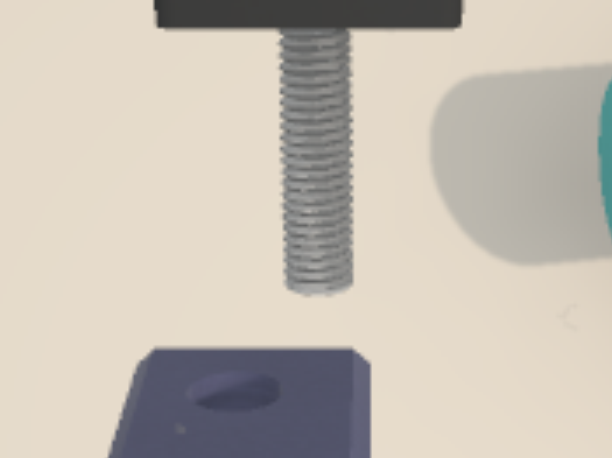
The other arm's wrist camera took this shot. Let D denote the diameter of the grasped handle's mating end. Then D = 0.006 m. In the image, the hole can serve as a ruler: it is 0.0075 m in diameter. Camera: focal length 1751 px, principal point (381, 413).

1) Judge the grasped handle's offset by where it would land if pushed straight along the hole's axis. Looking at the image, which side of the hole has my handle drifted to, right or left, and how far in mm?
Right, 7 mm

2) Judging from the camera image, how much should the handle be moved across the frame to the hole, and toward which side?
7 mm toward the left

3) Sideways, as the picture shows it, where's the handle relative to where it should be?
Too far right

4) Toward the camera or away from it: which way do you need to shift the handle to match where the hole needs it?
Toward

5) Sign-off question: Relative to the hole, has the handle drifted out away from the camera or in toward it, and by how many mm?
Out away from the camera, 13 mm
